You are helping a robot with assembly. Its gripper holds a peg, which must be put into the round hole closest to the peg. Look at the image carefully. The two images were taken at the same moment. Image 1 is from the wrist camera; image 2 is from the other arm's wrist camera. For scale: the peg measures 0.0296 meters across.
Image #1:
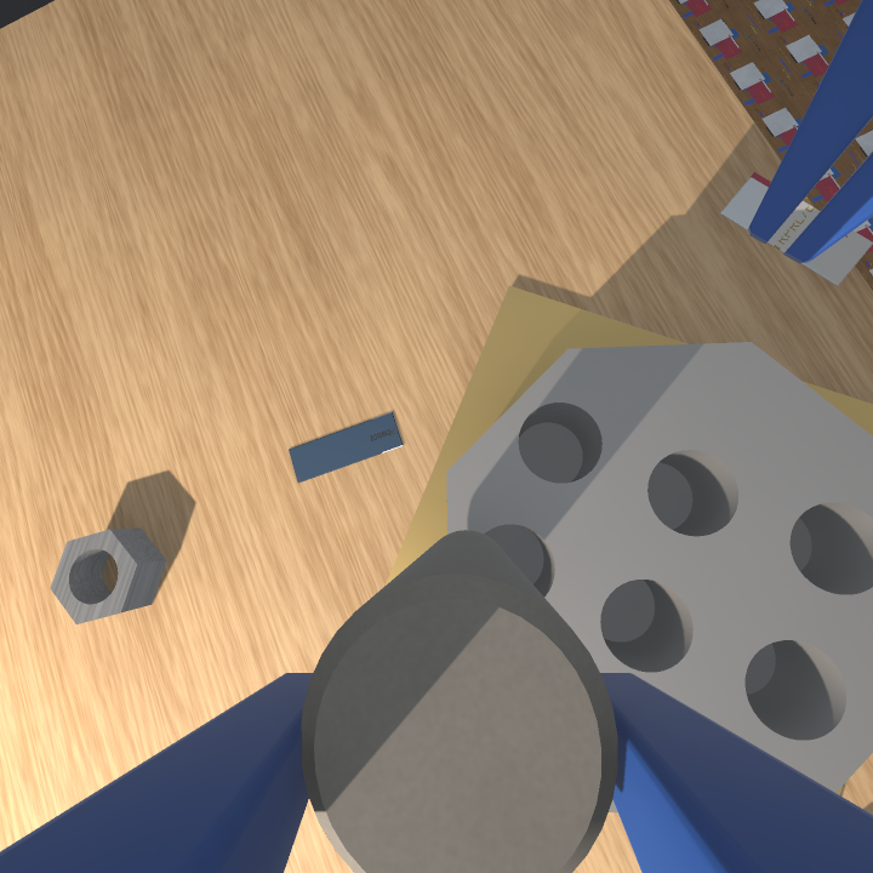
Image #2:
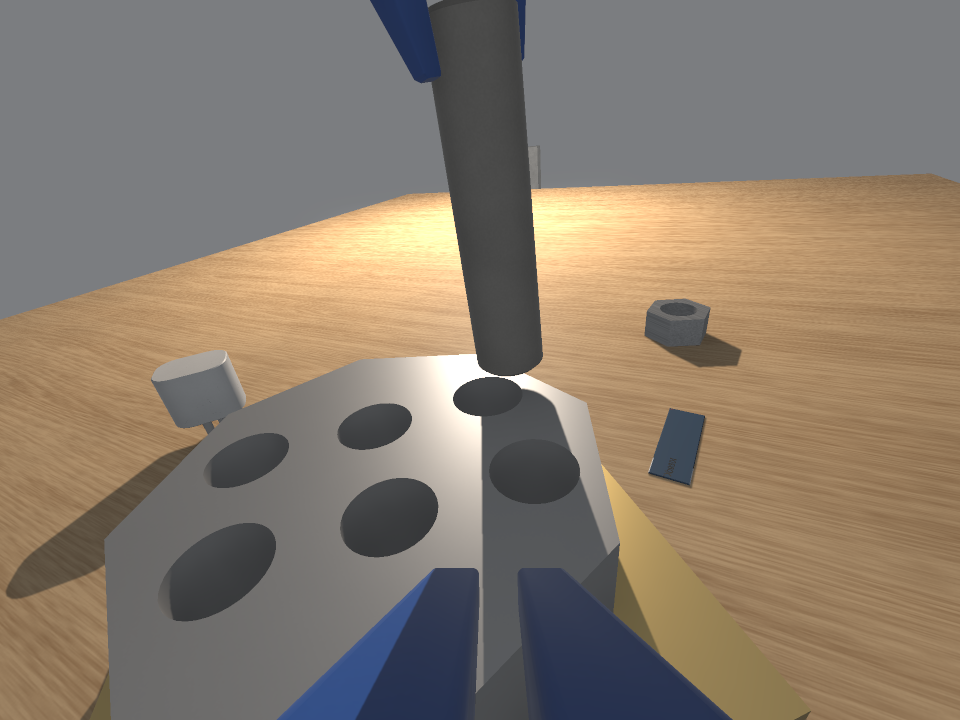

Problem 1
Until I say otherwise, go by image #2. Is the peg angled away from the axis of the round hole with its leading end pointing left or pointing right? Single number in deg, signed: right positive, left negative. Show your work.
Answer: Leading end at [510, 360]
50 mm back along its center line: [497, 252]
If it were straight, that would be at [502, 251]
The difference has a component of 5.2 px left
At about 2.54 px/mm, that's 5.2 / 2.54 = 2.0 mm
Its back end leans asin(2.0 / 50) = 2° that way, so its leading end points right
Answer: 2

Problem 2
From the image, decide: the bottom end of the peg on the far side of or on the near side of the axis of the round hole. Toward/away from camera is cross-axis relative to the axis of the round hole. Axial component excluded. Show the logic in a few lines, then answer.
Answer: Leading end at [510, 360], round hole at [487, 395]
Gap along the axis ≈ 10.0 mm
Pushed straight in, it lands at [511, 379]
Its miss has a component of 13.5 px to the far side
Scale that way ≈ 1.2 px/mm
Offset = 13.5 / 1.2 = 11.2 mm
Answer: Far side

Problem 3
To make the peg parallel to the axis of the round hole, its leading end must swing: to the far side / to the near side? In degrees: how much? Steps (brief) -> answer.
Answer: If it were straight, the peg would be seen about 61° from end-on
It's seen about 59° from end-on
Its back end leans 61 - 59 = 2° to the near side, so its leading end points to the far side
Answer: 2 degrees to the near side

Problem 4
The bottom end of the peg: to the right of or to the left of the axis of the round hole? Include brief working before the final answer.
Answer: Leading end at [510, 360], round hole at [487, 395]
Gap along the axis ≈ 10.0 mm
Pushed straight in, it lands at [511, 379]
Its miss has a component of 25.3 px right
Scale that way ≈ 2.21 px/mm
Offset = 25.3 / 2.21 = 11.4 mm
Answer: Right
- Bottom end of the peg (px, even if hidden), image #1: [466, 573]
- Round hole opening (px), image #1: [511, 567]
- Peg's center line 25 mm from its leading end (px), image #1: [465, 583]
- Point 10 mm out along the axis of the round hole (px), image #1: [512, 570]
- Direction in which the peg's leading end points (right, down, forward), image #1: [0.07, 0.16, 0.99]
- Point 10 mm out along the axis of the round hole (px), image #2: [485, 375]
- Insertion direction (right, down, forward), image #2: [0.10, 0.87, 0.48]
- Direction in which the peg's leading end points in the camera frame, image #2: [0.14, 0.85, 0.51]
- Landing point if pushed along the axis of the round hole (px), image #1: [468, 569]

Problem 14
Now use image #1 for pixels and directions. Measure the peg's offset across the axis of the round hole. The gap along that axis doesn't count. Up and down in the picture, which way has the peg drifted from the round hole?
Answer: Down

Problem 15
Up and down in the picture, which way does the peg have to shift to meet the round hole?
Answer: Up
